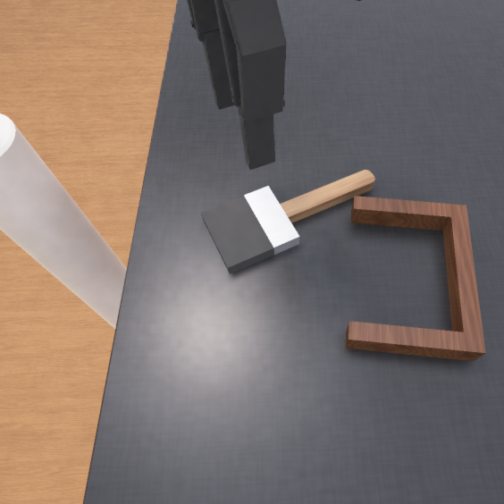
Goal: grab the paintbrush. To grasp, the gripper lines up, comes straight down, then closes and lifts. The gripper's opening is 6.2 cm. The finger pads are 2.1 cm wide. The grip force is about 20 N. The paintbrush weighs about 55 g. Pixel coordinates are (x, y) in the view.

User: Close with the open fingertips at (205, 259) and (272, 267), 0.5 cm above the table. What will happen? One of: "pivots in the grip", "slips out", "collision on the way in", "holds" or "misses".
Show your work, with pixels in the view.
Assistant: Way in: clear.
The fingers overlap it by 0.7 cm from their tips.
They meet a corner or a slope.
That's too steep for friction to hold.
Answer: slips out
